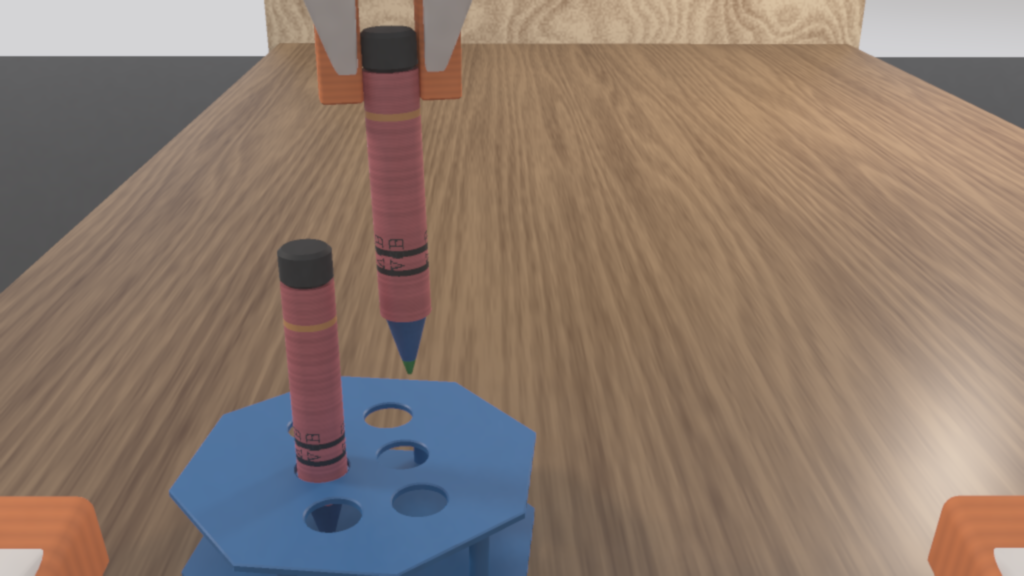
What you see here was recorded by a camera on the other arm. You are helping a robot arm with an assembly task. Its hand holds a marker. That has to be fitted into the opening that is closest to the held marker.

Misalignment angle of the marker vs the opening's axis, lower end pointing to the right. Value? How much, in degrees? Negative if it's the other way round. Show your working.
Lower end at (409, 373)
50 mm back along its center line: (397, 186)
If it were straight, that would be at (402, 185)
The difference has a component of 5.0 px to the left
At about 4.27 px/mm, that's 5.0 / 4.27 = 1.2 mm
Its upper end leans asin(1.2 / 50) = 1° that way, so its lower end points to the right
So: 1
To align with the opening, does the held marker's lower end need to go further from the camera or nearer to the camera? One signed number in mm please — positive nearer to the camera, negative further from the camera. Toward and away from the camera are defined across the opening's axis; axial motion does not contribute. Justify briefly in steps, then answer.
Lower end at (409, 373), opening at (402, 454)
Gap along the axis ≈ 23.7 mm
Pushed straight in, it lands at (413, 452)
Its miss has a component of 1.1 px further from the camera
Scale that way ≈ 2.06 px/mm
Offset = 1.1 / 2.06 = 0.5 mm
So: 0.5
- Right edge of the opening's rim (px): (428, 452)
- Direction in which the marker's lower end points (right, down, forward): [0.02, 0.92, 0.40]
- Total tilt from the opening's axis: 1 degree
